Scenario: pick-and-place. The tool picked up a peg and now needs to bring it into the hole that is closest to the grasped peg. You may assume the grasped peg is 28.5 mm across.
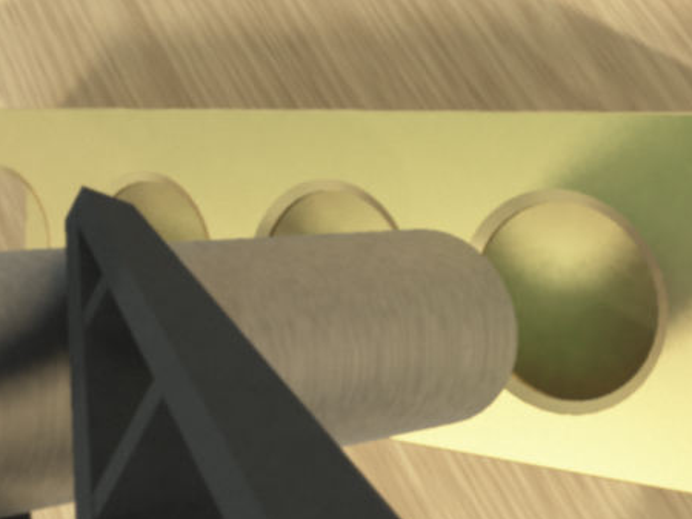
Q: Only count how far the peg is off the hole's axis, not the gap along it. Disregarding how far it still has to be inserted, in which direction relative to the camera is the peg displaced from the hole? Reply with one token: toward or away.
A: away

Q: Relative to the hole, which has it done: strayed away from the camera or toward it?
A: away

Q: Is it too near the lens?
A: No

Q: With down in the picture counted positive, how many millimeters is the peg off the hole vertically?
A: 1.6 mm

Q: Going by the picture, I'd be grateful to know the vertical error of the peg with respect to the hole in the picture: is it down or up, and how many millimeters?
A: Down, 1.6 mm

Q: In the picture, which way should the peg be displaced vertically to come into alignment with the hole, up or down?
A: Up
